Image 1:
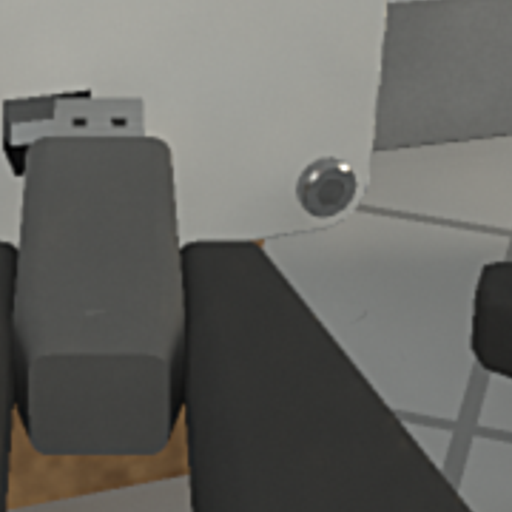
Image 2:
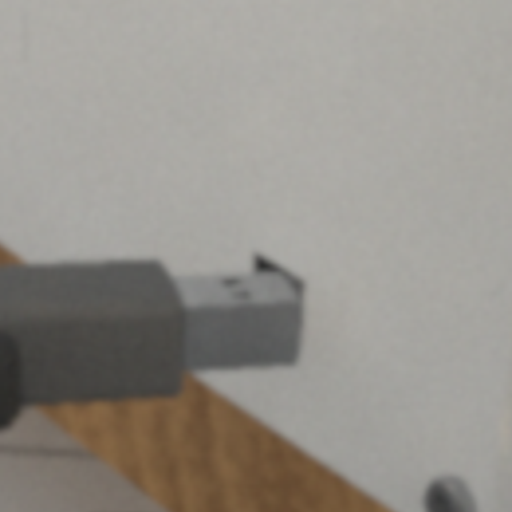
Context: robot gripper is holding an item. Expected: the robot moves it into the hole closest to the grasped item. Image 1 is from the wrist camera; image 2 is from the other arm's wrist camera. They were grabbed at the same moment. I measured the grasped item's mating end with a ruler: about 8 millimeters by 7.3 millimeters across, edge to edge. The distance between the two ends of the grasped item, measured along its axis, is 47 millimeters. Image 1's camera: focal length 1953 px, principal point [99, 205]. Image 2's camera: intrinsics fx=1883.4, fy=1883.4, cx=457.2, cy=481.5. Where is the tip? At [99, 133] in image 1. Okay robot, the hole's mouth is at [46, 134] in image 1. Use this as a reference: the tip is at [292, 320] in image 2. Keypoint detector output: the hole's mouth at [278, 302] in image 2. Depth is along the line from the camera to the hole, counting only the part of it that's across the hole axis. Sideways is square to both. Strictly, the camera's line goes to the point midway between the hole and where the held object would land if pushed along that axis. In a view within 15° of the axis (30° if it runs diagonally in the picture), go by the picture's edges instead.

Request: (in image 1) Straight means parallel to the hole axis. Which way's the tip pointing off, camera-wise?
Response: Away from the camera.

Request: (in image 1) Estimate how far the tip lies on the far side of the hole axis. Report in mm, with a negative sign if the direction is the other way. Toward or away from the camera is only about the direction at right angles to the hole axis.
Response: 2.7

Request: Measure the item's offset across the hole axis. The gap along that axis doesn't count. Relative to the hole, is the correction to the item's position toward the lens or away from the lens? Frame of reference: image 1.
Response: Toward the lens

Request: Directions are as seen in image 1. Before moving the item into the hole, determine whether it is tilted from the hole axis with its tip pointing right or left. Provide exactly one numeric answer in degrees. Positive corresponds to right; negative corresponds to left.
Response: 15.8
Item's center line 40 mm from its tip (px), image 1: [99, 352]
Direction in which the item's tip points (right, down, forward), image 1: [0.00, -0.44, 0.90]
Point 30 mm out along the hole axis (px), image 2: [9, 367]
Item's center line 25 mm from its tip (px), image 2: [35, 334]
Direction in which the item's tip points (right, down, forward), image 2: [0.94, -0.08, 0.33]
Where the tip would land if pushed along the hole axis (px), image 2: [304, 317]
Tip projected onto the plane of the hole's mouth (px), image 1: [93, 126]
